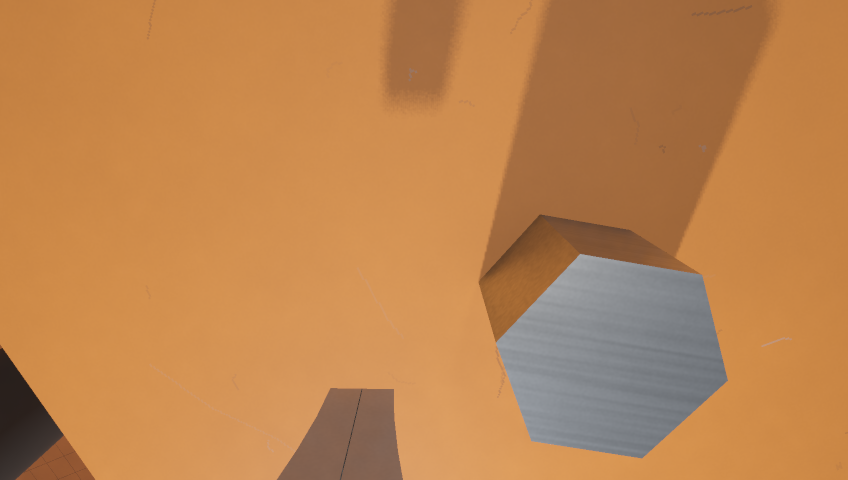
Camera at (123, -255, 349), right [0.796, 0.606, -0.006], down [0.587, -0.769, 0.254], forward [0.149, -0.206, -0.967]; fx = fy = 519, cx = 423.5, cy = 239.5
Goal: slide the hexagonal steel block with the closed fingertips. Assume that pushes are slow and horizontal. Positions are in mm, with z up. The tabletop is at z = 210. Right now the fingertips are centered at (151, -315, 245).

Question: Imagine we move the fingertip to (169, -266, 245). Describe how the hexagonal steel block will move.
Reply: It slides, and turns clockwise by about 40° (seen from above).
